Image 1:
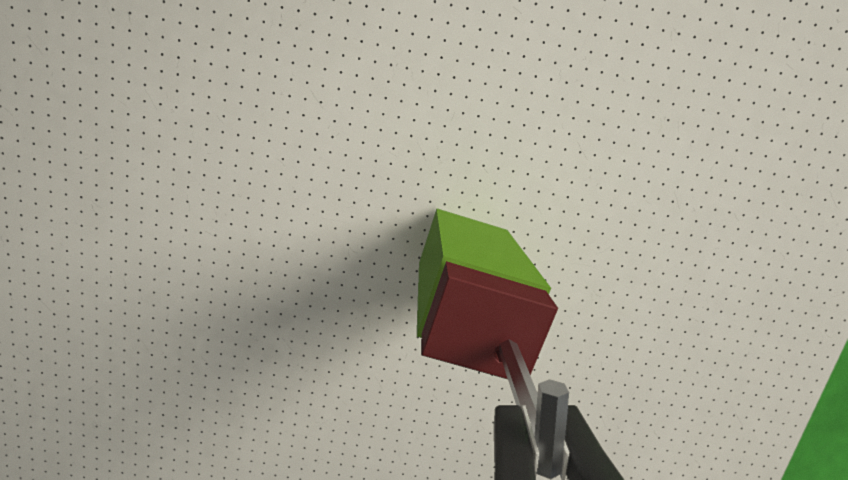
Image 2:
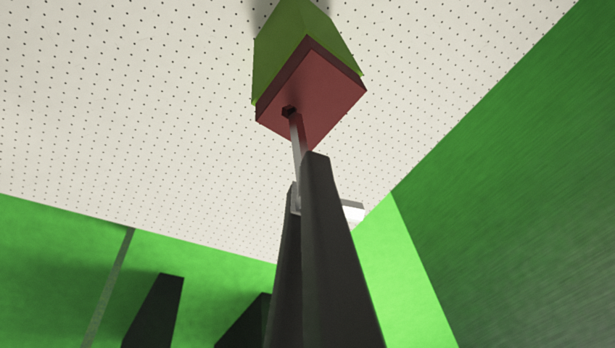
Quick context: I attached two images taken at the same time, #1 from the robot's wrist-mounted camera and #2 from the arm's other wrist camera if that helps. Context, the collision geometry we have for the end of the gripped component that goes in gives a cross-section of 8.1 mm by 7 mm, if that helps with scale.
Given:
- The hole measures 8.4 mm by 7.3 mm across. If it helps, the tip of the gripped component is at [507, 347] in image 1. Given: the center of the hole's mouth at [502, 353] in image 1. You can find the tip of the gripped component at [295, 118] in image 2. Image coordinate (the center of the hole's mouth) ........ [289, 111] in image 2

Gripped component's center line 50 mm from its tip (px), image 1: [538, 429]
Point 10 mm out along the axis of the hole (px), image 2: [290, 122]
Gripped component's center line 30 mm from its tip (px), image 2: [301, 153]
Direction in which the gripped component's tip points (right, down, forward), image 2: [-0.11, -0.64, 0.76]
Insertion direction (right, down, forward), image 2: [-0.11, -0.64, 0.76]
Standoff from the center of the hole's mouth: 1.9 mm
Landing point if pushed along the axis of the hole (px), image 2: [295, 116]
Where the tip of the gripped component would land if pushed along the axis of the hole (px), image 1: [507, 345]

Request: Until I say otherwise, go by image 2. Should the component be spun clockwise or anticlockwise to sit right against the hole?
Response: clockwise

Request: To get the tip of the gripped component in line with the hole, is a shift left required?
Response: Yes

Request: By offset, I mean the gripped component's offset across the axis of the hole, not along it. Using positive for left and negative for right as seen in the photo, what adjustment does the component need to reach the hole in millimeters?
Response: +2.8 mm

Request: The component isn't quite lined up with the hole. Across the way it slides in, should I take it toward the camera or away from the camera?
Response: toward

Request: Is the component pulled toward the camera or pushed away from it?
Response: pushed

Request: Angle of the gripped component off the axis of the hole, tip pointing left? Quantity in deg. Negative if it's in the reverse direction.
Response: 0.0

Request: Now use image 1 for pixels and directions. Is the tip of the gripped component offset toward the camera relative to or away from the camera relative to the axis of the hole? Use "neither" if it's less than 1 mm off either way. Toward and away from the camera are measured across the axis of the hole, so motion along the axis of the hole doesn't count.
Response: Toward

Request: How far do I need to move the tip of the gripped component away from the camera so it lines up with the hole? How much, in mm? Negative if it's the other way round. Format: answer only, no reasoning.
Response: 3.1

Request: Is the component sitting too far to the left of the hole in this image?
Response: No
